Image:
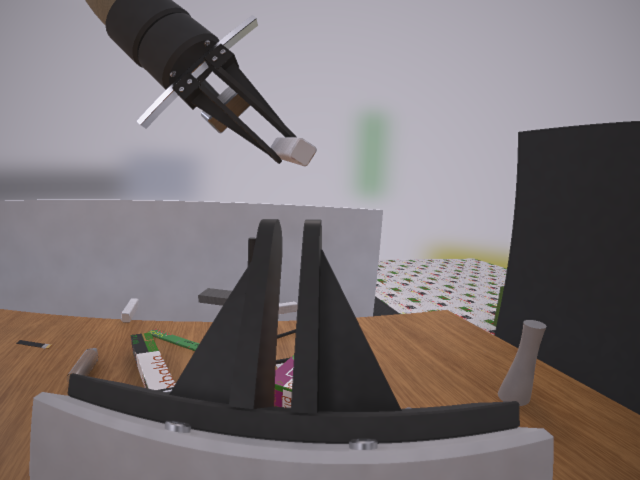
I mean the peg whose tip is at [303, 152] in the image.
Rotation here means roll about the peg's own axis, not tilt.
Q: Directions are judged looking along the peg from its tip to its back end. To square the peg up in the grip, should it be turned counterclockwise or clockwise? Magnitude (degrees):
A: clockwise, 14 deg
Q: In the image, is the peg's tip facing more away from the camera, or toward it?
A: toward
